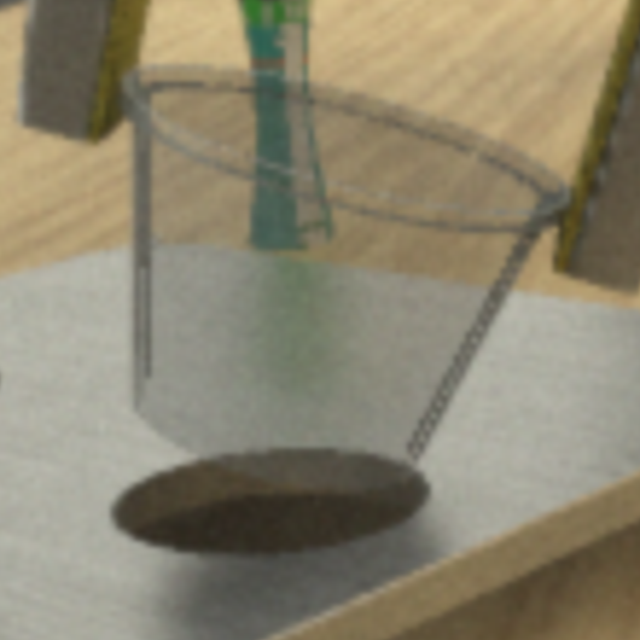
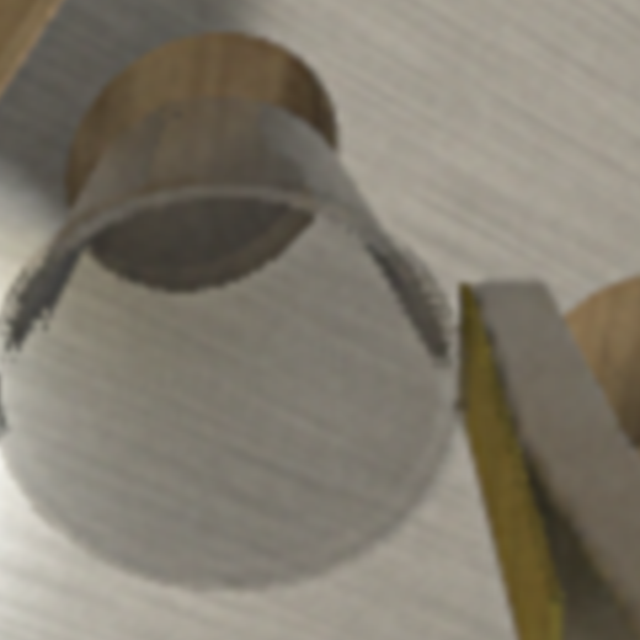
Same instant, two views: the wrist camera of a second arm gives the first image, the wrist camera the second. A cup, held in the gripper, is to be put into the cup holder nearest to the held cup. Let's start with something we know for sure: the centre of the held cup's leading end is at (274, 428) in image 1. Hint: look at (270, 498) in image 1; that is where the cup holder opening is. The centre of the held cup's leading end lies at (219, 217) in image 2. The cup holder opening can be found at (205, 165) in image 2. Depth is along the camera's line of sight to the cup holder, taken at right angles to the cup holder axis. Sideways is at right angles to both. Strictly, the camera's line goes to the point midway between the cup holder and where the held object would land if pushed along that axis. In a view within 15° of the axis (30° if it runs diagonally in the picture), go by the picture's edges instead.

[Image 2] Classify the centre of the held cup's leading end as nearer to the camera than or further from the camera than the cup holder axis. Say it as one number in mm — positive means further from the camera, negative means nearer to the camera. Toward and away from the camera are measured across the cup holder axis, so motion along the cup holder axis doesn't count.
2.4
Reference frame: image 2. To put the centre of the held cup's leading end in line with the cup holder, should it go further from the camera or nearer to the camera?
Nearer
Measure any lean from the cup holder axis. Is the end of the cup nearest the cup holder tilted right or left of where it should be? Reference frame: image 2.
right
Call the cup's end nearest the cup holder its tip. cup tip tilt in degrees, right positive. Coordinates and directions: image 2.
16
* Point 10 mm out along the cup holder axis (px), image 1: (263, 412)
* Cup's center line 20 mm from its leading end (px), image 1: (318, 256)
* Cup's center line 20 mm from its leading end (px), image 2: (223, 317)
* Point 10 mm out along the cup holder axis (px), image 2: (231, 206)
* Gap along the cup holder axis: 7.2 mm
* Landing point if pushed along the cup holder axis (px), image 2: (201, 187)
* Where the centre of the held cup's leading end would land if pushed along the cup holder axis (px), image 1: (279, 489)
